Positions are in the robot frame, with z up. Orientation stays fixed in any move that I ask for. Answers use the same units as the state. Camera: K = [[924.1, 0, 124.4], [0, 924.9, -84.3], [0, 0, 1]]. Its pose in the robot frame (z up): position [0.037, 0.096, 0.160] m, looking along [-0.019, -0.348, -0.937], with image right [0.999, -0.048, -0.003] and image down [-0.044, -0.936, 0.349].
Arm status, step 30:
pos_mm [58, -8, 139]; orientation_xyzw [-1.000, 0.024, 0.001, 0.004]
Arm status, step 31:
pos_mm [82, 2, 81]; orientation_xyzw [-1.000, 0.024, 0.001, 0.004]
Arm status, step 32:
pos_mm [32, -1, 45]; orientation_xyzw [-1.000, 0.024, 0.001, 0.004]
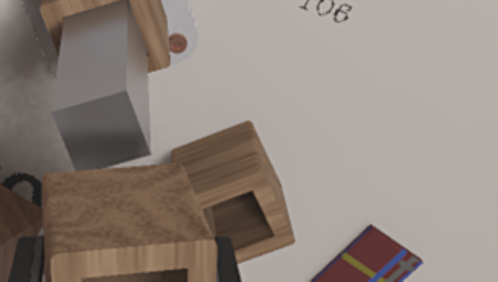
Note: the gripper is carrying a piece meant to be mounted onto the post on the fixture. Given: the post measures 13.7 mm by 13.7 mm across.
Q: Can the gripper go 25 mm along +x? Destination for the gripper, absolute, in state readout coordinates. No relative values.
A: [57, -1, 45]
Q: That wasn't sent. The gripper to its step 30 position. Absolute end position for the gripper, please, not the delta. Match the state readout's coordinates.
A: [58, -8, 139]
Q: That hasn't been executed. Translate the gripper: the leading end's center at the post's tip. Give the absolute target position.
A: [30, 5, 27]
